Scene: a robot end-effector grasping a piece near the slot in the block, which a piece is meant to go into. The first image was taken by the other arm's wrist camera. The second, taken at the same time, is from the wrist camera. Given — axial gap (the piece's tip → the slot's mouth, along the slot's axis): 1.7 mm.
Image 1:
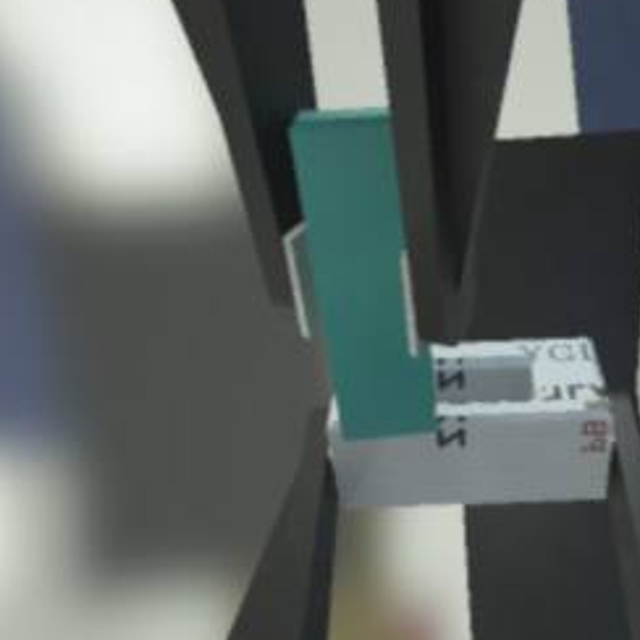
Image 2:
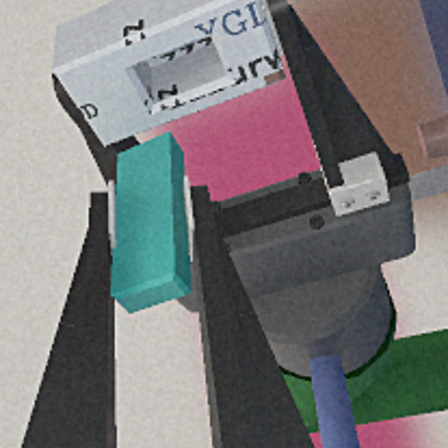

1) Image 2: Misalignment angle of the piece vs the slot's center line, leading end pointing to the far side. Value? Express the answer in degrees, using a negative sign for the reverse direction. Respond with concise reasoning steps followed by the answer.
If it were straight, the piece would be seen about 42° from end-on
It's seen about 39° from end-on
Its tail end leans 42 - 39 = 3° to the near side, so its leading end points to the far side
Final answer: +3
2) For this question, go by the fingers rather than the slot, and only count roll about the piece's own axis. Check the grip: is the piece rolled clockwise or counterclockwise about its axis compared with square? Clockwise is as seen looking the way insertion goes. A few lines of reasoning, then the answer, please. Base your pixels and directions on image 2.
Across its leading end, its midline runs from x=129, y=160 to x=173, y=140
Square in the fingers, that would run from x=125, y=151 to x=176, y=149
So it's rolled about 27° counterclockwise
Final answer: counterclockwise
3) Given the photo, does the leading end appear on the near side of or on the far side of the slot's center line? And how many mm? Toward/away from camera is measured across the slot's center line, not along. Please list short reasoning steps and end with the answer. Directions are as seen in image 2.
Image 2: leading end at x=150, y=150, slot at x=181, y=75
Image 1: leading end at x=390, y=428, slot at x=481, y=377
Let g be the gap along the axis, d the offset away from image 2's camera, and s the offset to the right in image 2
s ≈ -8.5 mm
In image 2 it looks 16.8 mm out along the axis: 0.59 g + 0.81 d + 0.04 s = 16.8
In image 1 it looks -7.4 mm out along the axis: 0.84 g - 0.51 d - 0.17 s = -7.4
Solving: g = 1.6 mm, d = 20.0 mm
Final answer: 20.0 mm to the far side
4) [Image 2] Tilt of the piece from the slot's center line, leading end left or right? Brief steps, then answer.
Leading end at x=150, y=150
30 mm back along its center line: x=150, y=239
If it were straight, that would be at x=155, y=244
The difference has a component of 4.0 px left
At about 4.64 px/mm, that's 4.0 / 4.64 = 0.9 mm
Its tail end leans asin(0.9 / 30) = 2° that way, so its leading end points right
Final answer: right
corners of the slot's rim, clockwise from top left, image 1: x=428, y=362, x=531, y=358, x=537, y=393, x=427, y=398
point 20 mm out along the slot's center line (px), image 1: x=478, y=270
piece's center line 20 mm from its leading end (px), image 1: x=375, y=308
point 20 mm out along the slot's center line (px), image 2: x=187, y=135
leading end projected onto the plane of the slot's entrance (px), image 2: x=150, y=145
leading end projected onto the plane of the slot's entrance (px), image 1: x=391, y=436
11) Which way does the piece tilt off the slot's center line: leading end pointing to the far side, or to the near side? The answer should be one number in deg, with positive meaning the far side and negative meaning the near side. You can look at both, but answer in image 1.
-4
